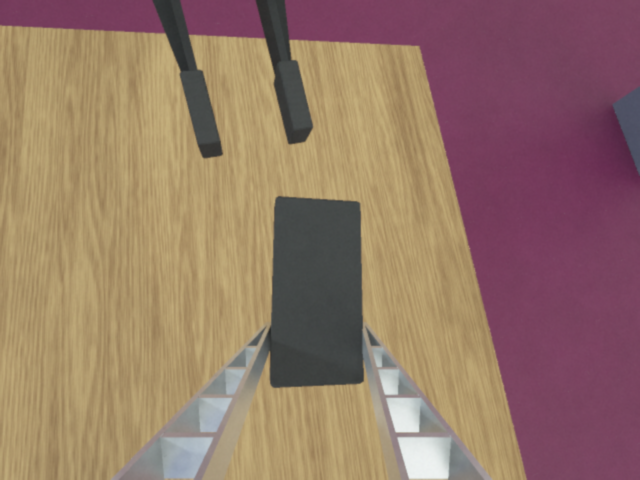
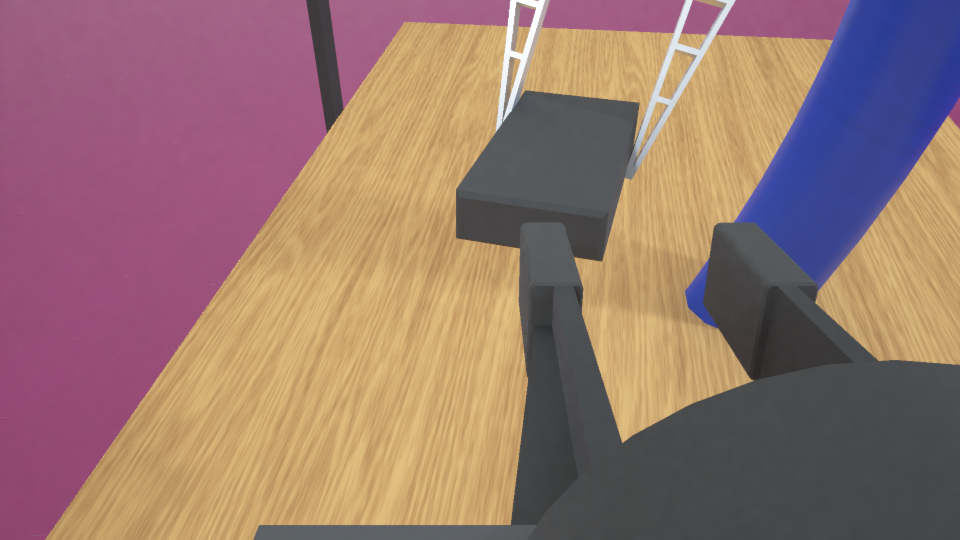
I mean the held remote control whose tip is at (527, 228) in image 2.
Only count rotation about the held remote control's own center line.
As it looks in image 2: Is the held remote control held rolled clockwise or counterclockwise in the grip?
Counterclockwise

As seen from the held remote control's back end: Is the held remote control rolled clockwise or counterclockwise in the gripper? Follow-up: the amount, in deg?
11° clockwise

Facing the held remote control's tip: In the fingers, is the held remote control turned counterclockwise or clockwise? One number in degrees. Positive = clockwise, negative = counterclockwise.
-11

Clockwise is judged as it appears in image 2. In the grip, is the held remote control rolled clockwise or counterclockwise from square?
Counterclockwise
